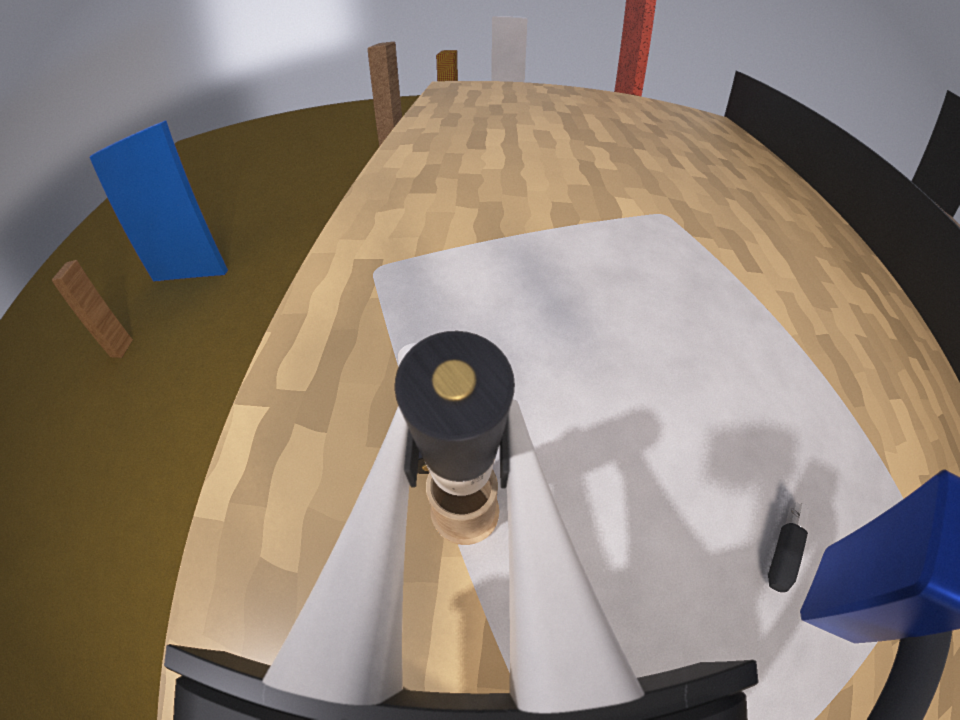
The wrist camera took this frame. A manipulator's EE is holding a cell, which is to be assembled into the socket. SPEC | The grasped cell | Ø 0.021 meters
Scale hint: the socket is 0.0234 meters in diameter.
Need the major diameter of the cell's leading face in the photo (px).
62 px
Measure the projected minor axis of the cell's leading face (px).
59 px
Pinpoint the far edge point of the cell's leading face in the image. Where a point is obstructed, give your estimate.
[457, 436]
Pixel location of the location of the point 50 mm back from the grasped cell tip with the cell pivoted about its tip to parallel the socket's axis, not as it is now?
[452, 379]
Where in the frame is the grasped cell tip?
[461, 465]
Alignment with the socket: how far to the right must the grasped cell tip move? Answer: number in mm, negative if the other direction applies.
-0.6
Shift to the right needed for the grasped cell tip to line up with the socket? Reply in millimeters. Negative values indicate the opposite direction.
-0.6
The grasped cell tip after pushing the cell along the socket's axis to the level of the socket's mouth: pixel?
[463, 487]
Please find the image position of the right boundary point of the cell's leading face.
[491, 461]
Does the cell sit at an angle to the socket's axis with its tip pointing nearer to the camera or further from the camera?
further
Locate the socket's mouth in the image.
[461, 485]
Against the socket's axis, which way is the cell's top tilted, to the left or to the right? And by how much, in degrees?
0°
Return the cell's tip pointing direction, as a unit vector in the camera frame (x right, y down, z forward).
[-0.03, 0.46, 0.89]
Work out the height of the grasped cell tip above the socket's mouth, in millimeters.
22.6 mm
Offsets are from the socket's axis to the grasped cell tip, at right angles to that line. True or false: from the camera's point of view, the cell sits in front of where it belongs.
True
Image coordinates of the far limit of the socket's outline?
[458, 459]
